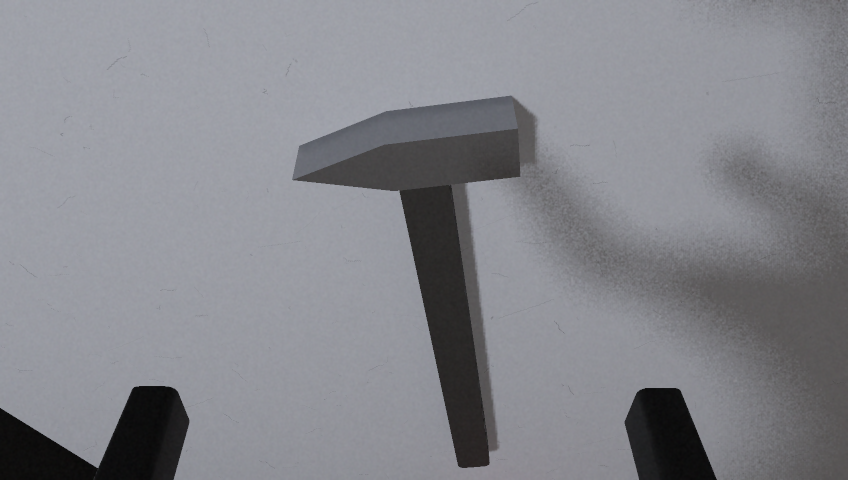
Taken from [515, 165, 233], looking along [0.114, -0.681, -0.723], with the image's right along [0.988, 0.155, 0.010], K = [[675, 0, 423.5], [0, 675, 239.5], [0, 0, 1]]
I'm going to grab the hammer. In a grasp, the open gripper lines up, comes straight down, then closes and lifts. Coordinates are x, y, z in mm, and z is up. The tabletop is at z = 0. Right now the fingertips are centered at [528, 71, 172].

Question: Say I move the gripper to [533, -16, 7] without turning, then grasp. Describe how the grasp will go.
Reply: It's held firmly, and lifts cleanly.

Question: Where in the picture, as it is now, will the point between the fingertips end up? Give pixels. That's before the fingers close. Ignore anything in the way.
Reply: [393, 183]

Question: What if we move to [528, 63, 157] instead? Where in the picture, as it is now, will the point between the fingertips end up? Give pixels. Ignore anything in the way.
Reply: [403, 357]
